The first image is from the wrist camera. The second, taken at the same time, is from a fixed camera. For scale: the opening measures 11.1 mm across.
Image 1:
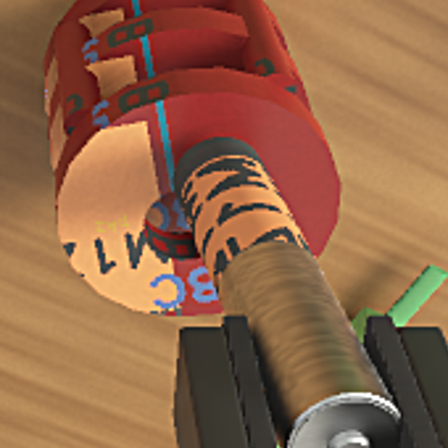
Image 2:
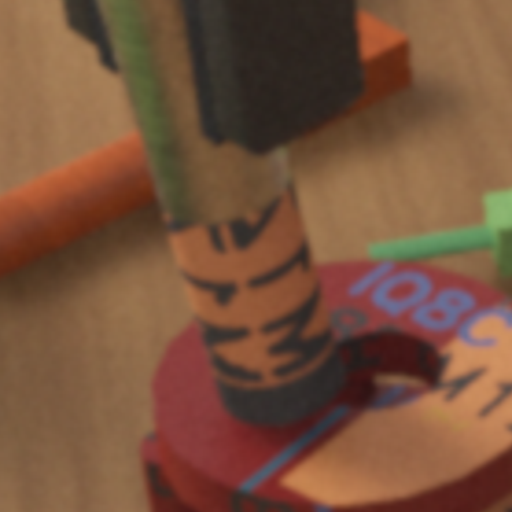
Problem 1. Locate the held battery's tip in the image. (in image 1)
[216, 174]
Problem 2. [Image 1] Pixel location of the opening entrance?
[189, 224]
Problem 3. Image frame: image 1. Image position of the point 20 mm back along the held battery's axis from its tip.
[265, 277]
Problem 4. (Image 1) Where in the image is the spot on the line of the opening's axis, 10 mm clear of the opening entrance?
[202, 281]
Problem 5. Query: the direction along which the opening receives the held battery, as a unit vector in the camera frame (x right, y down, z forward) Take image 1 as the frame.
[-0.03, -0.49, 0.87]
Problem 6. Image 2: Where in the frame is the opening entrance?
[378, 369]
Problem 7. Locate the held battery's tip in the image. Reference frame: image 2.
[283, 388]
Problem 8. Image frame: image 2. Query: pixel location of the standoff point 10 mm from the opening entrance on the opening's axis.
[369, 275]
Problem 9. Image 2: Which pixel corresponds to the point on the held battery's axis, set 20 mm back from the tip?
[228, 197]
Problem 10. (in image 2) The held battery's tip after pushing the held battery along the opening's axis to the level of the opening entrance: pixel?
[285, 398]
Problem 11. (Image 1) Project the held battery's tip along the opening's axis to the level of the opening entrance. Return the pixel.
[215, 169]
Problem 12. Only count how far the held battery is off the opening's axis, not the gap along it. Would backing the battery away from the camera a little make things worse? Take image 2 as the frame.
No
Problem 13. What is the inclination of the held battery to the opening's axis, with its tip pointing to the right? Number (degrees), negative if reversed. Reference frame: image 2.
+7
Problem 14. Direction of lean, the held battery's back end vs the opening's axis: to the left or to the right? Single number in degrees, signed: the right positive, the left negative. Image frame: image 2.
-7
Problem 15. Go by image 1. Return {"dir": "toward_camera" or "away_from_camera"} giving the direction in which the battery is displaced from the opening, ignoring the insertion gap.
{"dir": "toward_camera"}
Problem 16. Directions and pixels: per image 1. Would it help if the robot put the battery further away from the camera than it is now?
Yes
